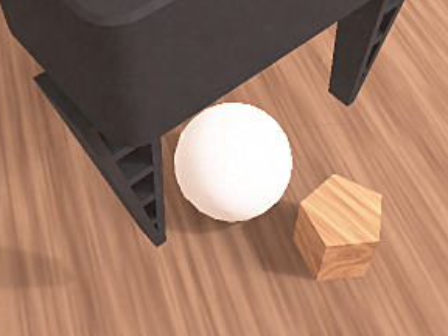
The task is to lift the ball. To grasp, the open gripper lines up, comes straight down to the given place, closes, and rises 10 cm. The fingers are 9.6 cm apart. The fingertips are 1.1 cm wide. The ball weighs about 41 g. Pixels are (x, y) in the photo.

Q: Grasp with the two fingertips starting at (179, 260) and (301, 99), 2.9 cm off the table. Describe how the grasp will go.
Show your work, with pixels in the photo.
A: Way in: clear.
The fingers overlap it by 2.2 cm from their tips.
Width at the pads: 4.9 cm
Once gripped, the pads press on it about 15° from head-on.
Weight: about 41 g
Center of mass: (233, 161), 0.9 cm horizontally from the middle of where it's gripped
The pads can hold that.
Answer: It's held firmly, and lifts cleanly.
